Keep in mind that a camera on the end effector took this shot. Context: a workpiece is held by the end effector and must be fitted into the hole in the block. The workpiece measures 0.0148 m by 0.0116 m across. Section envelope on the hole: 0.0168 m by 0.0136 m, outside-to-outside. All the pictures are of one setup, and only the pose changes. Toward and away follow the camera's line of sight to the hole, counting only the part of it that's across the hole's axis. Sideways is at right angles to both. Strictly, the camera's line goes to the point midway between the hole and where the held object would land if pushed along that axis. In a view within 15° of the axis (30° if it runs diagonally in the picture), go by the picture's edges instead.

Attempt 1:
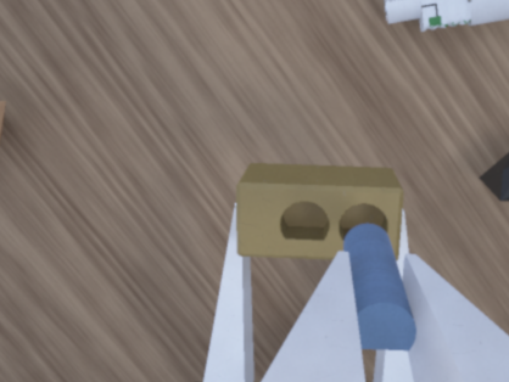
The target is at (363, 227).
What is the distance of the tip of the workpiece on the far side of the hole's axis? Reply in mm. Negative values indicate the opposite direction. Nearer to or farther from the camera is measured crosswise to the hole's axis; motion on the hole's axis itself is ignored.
0.0
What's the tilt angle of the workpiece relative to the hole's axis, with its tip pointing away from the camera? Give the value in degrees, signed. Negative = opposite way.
0
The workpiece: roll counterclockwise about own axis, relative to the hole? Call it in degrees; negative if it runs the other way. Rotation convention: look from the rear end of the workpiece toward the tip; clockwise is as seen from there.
0
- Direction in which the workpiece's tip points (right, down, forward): [0.02, -0.29, 0.96]

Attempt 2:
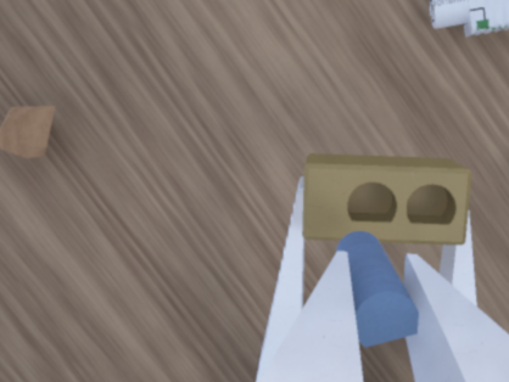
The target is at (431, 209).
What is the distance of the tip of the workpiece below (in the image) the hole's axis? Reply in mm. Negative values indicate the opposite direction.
10.5
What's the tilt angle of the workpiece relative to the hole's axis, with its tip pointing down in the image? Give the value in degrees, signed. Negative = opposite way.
0
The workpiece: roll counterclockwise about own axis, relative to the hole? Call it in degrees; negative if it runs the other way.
17
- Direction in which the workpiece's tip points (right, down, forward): [-0.03, -0.20, 0.98]

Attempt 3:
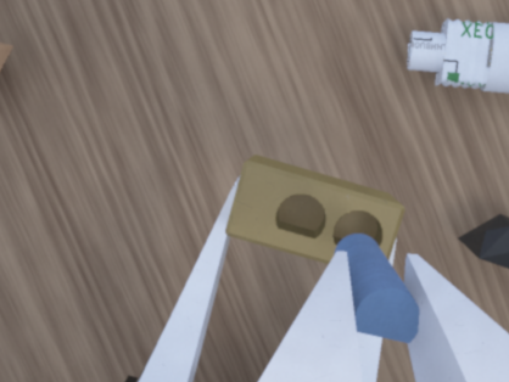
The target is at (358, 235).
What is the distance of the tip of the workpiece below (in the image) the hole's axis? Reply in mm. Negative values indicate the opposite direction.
3.5
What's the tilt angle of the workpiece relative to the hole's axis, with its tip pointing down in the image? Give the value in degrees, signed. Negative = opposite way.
-1
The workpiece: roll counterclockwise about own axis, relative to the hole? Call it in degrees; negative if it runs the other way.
2
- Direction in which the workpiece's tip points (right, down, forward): [-0.05, -0.18, 0.98]

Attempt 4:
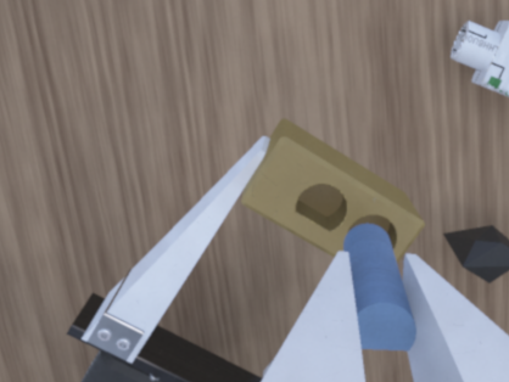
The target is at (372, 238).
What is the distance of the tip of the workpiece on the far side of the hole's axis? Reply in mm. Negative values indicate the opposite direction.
-3.7
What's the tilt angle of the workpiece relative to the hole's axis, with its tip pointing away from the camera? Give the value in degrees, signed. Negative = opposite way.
4
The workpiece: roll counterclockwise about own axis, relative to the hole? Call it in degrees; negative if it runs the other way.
31
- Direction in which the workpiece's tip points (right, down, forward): [0.02, -0.29, 0.96]

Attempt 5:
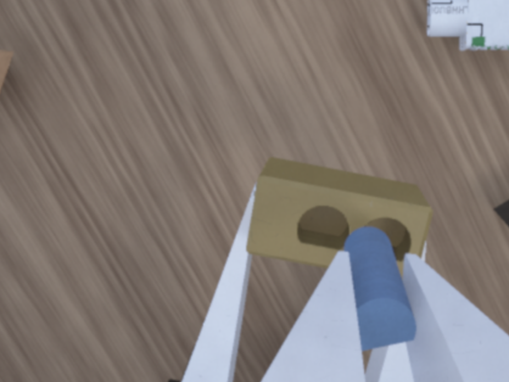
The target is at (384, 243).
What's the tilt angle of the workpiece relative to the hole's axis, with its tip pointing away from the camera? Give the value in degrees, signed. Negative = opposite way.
1
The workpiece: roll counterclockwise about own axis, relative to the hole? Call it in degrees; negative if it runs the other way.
25
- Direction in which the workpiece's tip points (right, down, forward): [0.03, -0.25, 0.97]

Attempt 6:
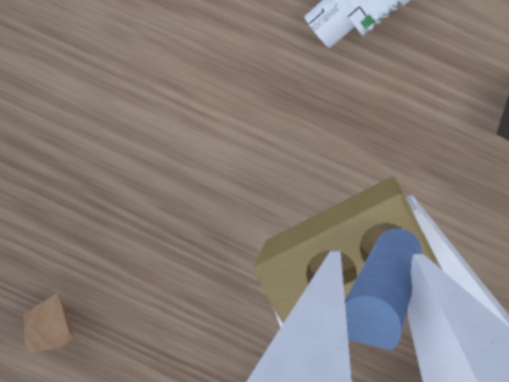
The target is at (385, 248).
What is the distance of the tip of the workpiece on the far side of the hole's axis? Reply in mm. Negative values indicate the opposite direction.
-1.1
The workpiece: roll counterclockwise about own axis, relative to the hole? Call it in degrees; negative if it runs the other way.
-35
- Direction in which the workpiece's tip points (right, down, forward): [0.25, -0.24, 0.94]

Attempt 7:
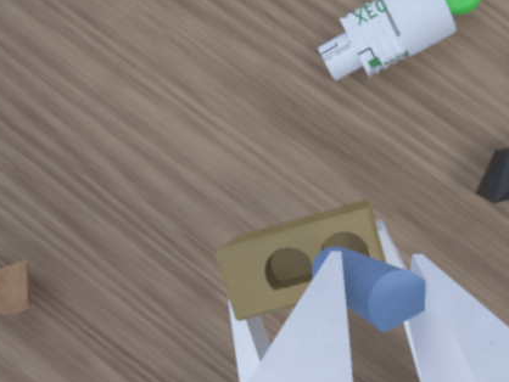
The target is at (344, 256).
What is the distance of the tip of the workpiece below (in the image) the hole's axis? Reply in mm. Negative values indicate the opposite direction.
0.8
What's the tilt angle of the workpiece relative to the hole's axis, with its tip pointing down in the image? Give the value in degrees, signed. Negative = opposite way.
4
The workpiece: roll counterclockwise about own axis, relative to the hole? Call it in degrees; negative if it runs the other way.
9
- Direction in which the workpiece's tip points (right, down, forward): [-0.22, -0.04, 0.97]

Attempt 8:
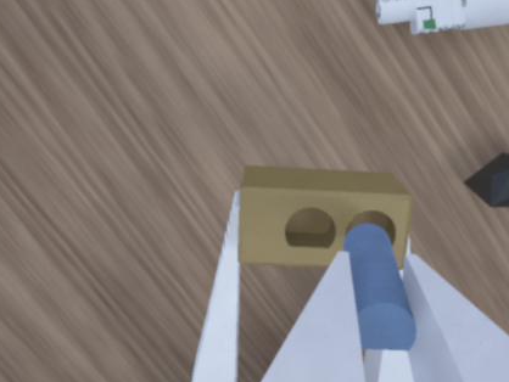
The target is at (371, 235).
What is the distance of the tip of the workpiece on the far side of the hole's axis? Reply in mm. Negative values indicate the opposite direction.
-1.8
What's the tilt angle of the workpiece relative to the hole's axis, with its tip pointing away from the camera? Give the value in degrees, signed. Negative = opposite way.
3
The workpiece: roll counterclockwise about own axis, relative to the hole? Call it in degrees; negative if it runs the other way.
2
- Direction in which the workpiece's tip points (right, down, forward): [0.02, -0.29, 0.96]
